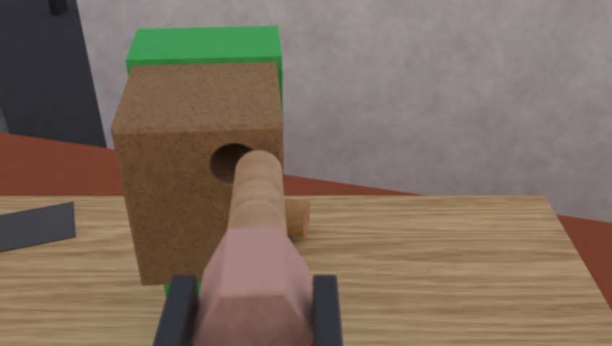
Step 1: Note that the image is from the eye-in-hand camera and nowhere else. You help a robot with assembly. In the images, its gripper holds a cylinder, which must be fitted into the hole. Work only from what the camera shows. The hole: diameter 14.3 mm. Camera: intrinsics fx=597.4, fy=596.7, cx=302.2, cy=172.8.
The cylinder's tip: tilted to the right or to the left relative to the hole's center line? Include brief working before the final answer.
Tip at (258, 172)
50 mm back along its center line: (256, 251)
If it were straight, that would be at (264, 301)
The difference has a component of 7.4 px to the left
At about 4.68 px/mm, that's 7.4 / 4.68 = 1.6 mm
Its tail end leans asin(1.6 / 50) = 2° that way, so its tip points to the right
So: right
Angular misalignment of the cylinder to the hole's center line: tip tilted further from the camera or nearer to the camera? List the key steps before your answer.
Tip at (258, 172)
50 mm back along its center line: (256, 251)
If it were straight, that would be at (264, 301)
The difference has a component of 44.1 px nearer to the camera
At about 3.39 px/mm, that's 44.1 / 3.39 = 13.0 mm
Its tail end leans asin(13.0 / 50) = 15° that way, so its tip points further from the camera
So: further
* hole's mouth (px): (234, 165)
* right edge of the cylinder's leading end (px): (281, 172)
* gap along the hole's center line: 4.1 mm
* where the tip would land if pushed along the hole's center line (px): (258, 164)
